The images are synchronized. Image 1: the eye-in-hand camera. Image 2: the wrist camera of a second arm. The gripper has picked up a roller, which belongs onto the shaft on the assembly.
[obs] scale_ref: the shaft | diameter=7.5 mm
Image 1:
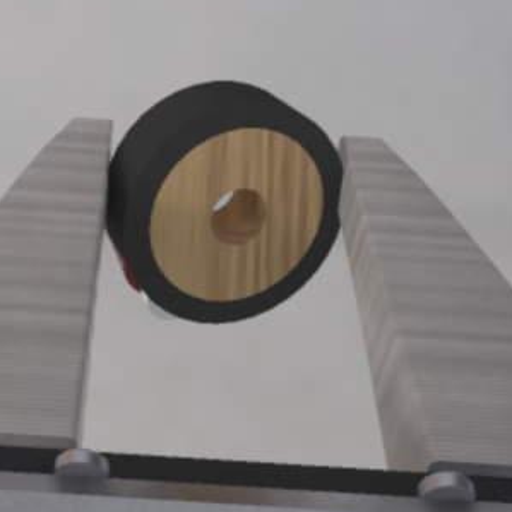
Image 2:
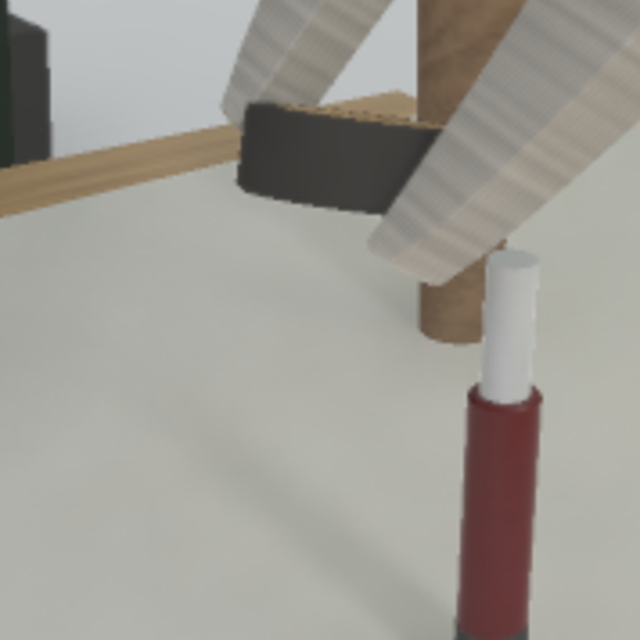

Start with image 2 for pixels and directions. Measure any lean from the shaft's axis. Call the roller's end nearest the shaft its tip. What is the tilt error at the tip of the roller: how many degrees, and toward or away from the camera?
17° toward the camera
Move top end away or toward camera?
toward
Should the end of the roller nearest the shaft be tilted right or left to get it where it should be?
right
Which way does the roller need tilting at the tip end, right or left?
Right
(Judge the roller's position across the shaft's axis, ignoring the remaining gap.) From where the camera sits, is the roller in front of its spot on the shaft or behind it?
in front
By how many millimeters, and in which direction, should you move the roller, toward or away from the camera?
9.1 mm away from the camera
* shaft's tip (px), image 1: (168, 299)
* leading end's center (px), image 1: (209, 186)
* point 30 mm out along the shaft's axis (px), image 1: (202, 361)
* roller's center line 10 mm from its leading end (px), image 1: (234, 212)
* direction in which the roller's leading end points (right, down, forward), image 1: [-0.31, -0.30, 0.90]
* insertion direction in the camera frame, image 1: [-0.14, -0.06, 0.99]
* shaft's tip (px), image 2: (512, 259)
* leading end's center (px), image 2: (369, 204)
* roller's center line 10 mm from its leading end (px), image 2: (378, 132)
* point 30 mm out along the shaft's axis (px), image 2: (523, 63)
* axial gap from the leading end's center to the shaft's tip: 0.0113 m
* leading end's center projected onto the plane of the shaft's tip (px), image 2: (367, 279)
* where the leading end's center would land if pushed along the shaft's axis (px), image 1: (195, 176)
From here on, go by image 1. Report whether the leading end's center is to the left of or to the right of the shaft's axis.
right
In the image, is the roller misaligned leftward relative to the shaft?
No
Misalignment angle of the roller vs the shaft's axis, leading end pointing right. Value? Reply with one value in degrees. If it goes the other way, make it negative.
-11
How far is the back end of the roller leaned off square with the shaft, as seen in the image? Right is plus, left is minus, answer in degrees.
11°
